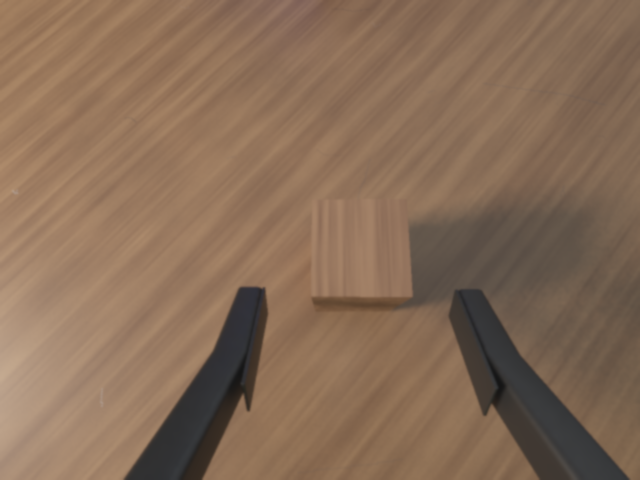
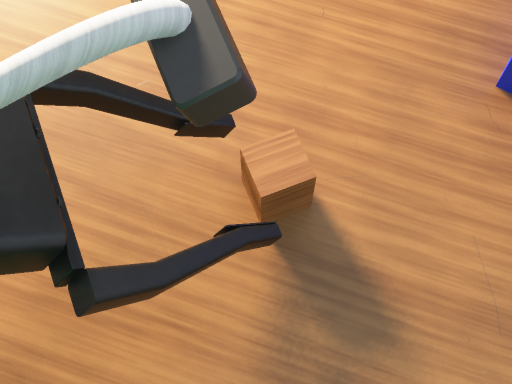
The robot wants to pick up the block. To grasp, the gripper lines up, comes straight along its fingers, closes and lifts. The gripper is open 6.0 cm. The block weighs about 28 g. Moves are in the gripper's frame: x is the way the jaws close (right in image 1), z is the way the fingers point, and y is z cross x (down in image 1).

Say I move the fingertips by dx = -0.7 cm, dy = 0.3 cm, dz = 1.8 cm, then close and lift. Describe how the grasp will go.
It's held firmly, and lifts cleanly.

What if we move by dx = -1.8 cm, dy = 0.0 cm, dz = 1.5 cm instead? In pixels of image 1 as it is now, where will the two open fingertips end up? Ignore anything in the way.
[222, 270] and [389, 272]

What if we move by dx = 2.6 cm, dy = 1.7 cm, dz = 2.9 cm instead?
[343, 282] and [490, 284]

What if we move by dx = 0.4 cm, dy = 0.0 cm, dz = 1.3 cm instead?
[284, 274] and [453, 276]

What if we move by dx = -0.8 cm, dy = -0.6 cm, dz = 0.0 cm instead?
[241, 286] and [429, 288]

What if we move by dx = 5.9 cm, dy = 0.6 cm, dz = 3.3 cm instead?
[423, 257] and [574, 259]

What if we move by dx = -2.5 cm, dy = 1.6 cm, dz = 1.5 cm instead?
[209, 303] and [366, 305]
